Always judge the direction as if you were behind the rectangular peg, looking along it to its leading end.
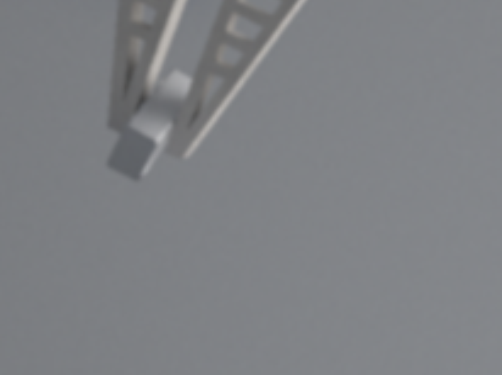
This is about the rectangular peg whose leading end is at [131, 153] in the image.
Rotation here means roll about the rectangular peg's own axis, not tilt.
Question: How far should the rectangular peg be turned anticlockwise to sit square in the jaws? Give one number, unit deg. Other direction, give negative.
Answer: -8
